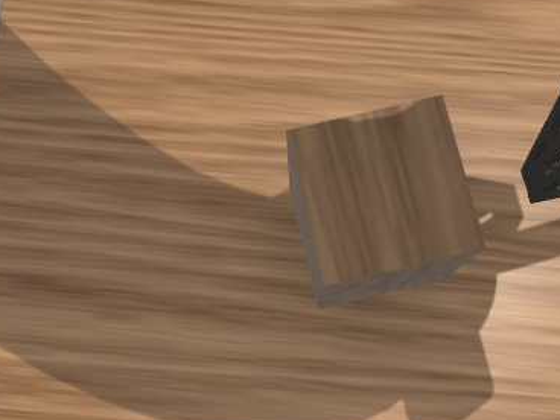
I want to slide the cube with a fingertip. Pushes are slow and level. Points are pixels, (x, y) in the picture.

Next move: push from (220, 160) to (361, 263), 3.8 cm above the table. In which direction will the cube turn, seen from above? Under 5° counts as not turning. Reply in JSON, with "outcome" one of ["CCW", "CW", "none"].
{"outcome": "CCW"}
